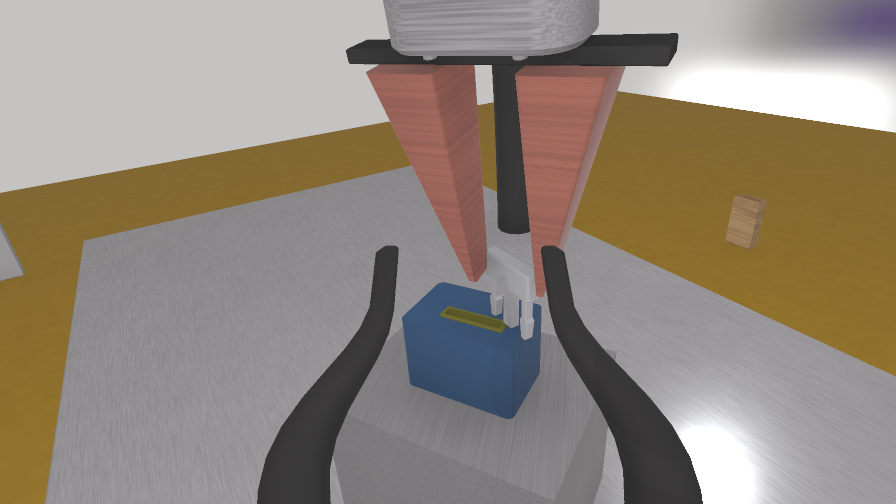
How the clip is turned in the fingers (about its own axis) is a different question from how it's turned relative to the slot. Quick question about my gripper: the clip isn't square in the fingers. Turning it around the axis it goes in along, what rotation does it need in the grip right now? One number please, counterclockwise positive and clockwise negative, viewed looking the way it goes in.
30°
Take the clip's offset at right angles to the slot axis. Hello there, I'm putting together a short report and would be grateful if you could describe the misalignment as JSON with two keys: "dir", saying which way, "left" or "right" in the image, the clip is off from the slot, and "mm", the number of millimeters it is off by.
{"dir": "right", "mm": 19.2}
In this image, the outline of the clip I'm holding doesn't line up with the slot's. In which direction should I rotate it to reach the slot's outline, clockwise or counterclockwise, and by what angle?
Counterclockwise, 30°.
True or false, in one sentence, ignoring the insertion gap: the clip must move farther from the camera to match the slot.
True, it must move farther from the camera.
